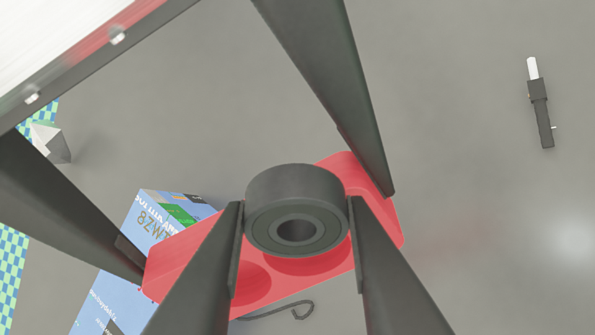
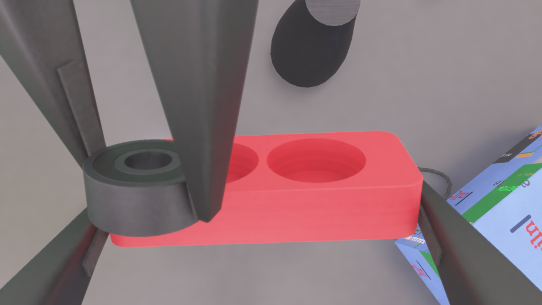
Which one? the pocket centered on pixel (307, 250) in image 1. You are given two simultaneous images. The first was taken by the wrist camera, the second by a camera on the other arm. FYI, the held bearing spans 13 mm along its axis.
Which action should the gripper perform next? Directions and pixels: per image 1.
Tilt the held bearing's back end 3 degrees to the right and 6 degrees nearer to the camera, pivoting on its leading end. Move the held bearing 2 mm to the right and 31 mm further from the camera. Then slide it straight in.
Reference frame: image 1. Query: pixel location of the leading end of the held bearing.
(295, 196)
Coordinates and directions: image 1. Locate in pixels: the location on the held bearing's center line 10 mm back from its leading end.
(296, 221)
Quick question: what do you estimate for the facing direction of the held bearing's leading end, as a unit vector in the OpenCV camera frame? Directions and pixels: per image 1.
[-0.03, -0.75, 0.66]
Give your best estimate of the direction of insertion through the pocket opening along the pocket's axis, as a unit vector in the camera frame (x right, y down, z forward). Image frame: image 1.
[-0.08, -0.67, 0.74]
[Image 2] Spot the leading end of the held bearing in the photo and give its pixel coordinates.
(151, 204)
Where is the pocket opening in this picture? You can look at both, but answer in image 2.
(209, 162)
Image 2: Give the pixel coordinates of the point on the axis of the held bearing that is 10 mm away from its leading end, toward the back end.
(149, 172)
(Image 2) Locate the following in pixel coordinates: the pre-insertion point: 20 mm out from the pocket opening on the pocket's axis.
(203, 106)
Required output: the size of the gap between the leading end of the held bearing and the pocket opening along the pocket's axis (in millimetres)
2 mm
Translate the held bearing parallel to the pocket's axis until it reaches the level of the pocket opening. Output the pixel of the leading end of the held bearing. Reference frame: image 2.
(152, 210)
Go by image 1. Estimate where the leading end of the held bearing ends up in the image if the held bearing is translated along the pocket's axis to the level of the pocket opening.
(294, 192)
